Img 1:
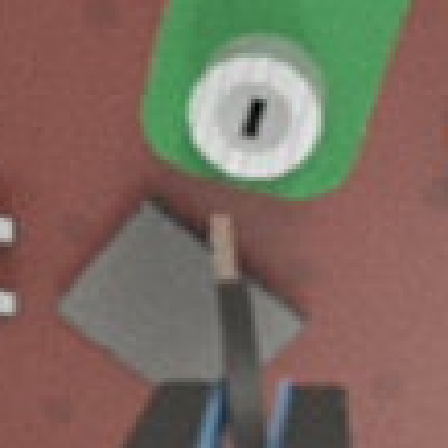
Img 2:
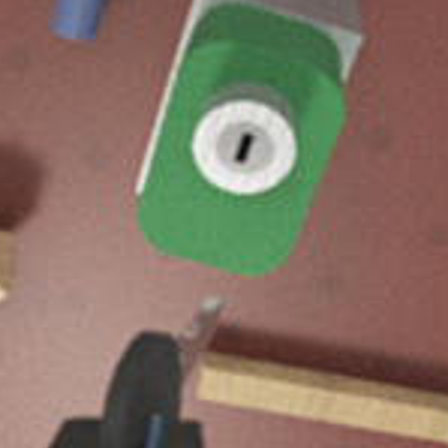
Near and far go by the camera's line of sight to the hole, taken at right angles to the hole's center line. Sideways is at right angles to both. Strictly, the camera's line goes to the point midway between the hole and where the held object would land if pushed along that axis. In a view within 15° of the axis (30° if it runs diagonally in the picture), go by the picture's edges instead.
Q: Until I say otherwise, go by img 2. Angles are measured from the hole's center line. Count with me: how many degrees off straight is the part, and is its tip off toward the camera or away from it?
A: 4 degrees, away from the camera.

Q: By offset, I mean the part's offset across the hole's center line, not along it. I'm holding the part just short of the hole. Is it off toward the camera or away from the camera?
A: It's off away from the camera.

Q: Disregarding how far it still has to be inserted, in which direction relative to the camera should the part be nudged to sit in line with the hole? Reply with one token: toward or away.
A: toward

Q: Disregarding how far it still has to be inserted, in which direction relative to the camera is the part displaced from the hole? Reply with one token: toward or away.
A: away

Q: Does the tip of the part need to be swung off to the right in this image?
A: No.

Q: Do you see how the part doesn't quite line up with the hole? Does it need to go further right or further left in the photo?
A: It needs to go further right.

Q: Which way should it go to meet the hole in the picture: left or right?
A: Right

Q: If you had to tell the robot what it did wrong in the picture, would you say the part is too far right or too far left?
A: I'd say it's too far left.

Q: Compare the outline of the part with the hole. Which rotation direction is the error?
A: Counterclockwise

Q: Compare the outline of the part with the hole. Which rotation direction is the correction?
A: Clockwise

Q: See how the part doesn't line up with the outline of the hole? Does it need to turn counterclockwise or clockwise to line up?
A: clockwise
